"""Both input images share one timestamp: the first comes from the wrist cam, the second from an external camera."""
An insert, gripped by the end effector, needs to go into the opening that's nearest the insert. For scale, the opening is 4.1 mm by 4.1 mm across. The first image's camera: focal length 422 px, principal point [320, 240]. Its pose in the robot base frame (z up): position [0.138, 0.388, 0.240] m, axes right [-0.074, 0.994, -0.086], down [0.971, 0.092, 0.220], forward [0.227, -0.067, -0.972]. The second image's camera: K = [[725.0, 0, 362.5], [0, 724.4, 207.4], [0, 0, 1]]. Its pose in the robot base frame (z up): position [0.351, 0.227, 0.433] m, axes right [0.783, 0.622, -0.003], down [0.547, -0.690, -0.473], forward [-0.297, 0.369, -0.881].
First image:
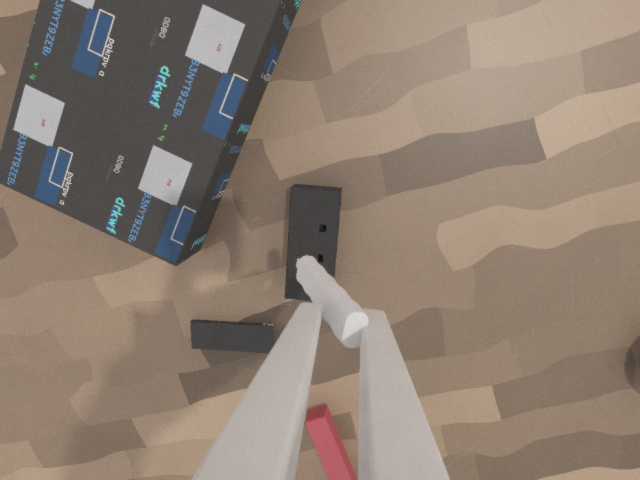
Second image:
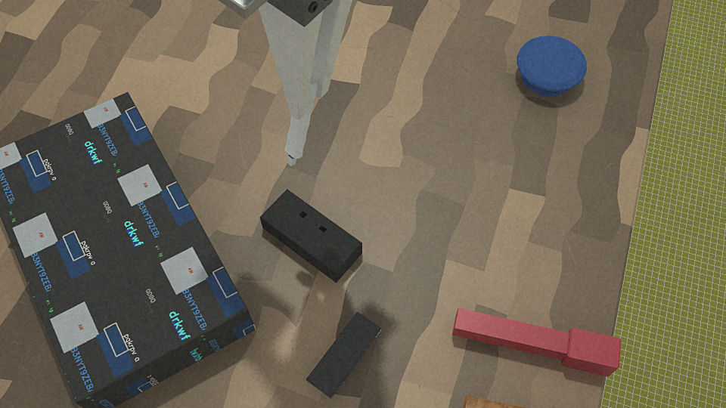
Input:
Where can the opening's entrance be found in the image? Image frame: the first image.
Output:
[322, 228]
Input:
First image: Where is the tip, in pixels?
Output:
[300, 262]
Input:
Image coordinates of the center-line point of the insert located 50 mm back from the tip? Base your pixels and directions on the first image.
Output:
[343, 315]
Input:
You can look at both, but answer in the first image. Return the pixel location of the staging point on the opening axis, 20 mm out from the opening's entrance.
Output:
[319, 236]
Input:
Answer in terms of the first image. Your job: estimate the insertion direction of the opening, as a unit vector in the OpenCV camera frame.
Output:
[0.09, -0.22, 0.97]
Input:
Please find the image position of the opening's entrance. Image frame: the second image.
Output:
[302, 214]
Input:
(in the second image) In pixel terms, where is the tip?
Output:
[291, 163]
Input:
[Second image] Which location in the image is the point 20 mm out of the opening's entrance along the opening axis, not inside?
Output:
[300, 199]
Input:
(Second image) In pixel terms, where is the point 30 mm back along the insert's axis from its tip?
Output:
[299, 122]
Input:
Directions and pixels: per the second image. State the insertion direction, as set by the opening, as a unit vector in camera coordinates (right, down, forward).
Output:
[0.00, 0.47, 0.88]
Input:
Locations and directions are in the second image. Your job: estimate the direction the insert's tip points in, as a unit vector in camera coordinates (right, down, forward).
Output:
[-0.22, 0.69, 0.69]
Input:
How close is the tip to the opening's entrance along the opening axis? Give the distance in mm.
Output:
67 mm
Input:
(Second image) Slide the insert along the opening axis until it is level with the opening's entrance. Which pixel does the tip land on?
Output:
[300, 218]
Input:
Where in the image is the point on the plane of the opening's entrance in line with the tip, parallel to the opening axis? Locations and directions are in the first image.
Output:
[317, 228]
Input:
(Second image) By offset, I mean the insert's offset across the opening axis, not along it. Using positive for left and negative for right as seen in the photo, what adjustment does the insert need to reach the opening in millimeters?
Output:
-2 mm
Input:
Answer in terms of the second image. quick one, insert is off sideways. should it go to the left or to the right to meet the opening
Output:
to the right
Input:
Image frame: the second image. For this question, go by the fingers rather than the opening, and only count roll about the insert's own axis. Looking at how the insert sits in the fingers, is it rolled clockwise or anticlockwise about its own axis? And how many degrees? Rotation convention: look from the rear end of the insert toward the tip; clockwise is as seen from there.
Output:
Can't tell exactly from this view: somewhere between 21° clockwise and 15° anticlockwise. A closer look or another angle would help.
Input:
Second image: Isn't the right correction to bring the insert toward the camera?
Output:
No
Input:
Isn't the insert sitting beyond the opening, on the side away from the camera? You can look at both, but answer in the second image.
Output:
No
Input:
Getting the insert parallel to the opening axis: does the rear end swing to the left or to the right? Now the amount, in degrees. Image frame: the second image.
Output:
left, 16°
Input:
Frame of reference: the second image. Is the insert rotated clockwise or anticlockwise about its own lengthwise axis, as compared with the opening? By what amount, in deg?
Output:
Unclear from this view: somewhere between 30° clockwise and 6° anticlockwise. A closer look or another angle would help.
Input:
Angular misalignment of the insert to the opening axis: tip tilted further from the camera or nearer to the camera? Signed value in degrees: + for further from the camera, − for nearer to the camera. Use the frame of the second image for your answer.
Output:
-14
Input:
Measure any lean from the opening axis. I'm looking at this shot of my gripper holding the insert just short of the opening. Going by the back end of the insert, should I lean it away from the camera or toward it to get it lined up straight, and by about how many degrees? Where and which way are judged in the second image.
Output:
Toward the camera, 14°
